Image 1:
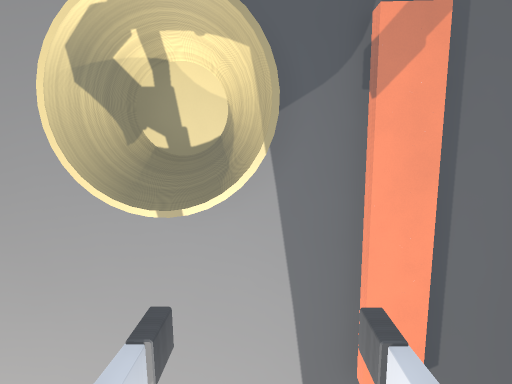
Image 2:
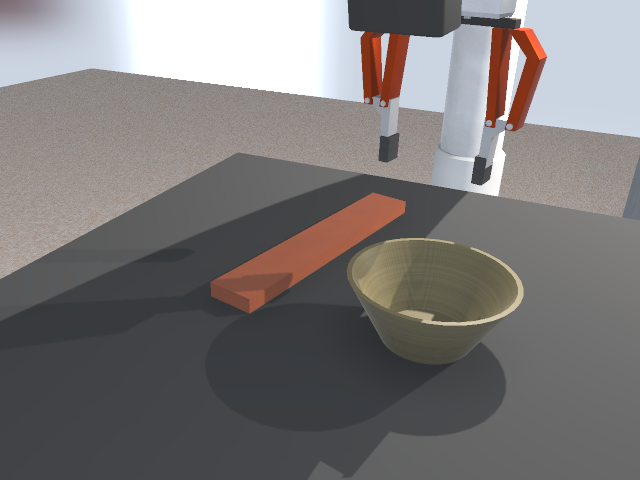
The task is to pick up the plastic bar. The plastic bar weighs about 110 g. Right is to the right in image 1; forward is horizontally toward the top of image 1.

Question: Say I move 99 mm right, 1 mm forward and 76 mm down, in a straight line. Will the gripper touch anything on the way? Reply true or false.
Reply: false
